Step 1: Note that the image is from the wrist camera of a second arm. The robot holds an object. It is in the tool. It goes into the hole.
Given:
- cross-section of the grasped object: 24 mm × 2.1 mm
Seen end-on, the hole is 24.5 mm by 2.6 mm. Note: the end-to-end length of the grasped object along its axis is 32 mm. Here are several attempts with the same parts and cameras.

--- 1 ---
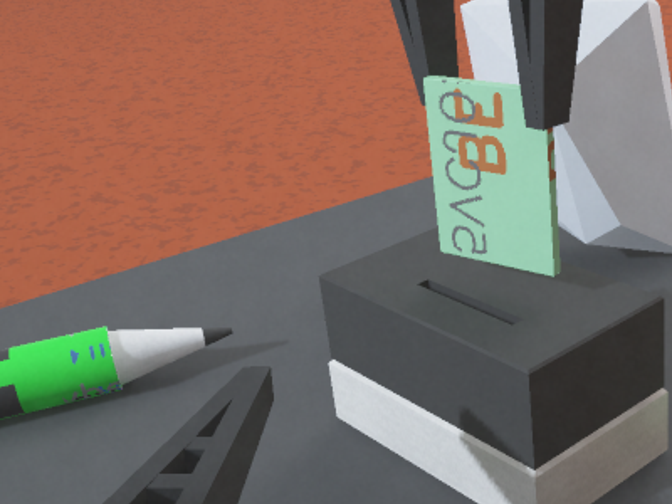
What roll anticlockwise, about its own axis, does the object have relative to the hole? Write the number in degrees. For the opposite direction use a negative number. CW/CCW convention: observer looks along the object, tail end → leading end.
12

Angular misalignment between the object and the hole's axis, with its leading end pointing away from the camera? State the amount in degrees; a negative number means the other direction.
0

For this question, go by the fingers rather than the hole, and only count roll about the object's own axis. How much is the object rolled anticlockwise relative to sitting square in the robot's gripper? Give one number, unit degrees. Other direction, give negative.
15

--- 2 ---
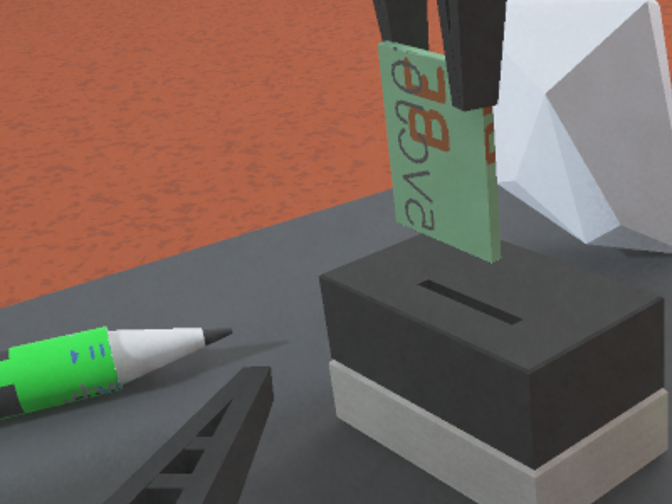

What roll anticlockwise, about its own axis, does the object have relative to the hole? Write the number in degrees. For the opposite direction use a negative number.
1

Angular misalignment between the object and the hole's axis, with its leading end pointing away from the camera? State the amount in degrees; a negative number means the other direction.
3

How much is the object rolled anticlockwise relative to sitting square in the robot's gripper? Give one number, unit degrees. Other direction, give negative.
18

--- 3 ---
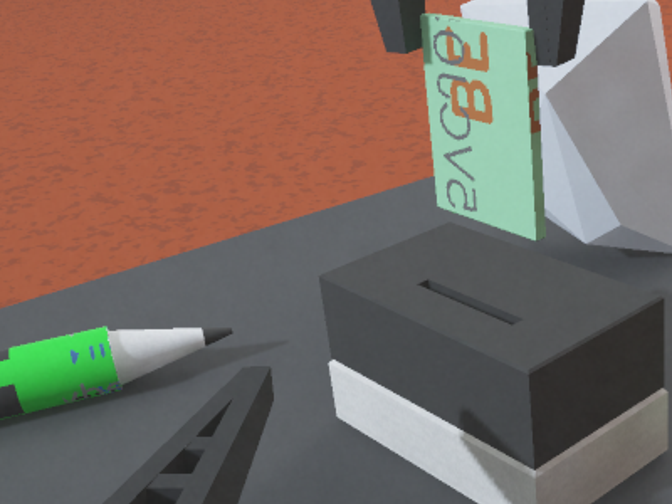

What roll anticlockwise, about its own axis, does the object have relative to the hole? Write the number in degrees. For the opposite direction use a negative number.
-2

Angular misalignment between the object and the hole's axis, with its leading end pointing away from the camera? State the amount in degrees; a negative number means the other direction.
-1

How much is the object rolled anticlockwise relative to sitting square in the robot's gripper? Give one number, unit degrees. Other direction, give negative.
-15
